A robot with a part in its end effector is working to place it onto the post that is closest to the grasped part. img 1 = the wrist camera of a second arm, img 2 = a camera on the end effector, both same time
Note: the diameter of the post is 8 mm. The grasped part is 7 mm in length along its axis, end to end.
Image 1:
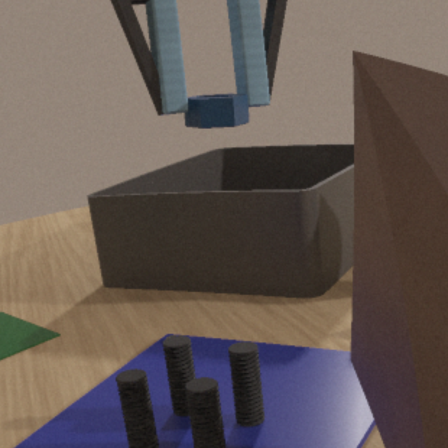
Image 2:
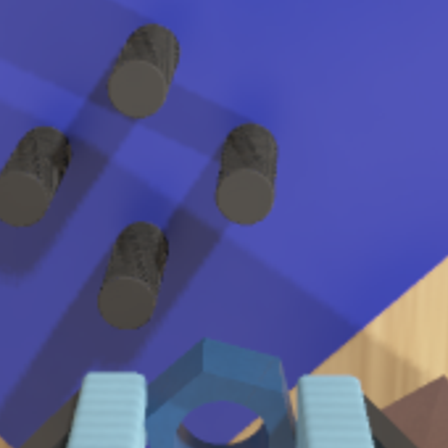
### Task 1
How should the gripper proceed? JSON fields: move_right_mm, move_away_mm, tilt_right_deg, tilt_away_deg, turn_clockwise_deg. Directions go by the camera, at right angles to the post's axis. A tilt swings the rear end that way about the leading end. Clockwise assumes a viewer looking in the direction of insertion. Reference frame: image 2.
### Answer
{"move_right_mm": -0.1, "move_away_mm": -0.7, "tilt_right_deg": -3, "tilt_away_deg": -2, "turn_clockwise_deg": 0}
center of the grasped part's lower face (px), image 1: [217, 124]
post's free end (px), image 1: [242, 347]
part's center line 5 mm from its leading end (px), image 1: [216, 103]
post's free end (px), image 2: [244, 197]
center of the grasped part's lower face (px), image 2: [222, 404]
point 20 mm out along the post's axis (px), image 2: [238, 254]
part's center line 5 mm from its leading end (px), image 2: [222, 432]
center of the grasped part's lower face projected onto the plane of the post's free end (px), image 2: [244, 202]
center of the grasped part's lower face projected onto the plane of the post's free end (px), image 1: [243, 348]
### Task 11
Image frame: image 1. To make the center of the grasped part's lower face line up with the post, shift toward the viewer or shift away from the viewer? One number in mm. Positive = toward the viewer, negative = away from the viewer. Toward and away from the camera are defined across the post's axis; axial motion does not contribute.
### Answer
-0.7
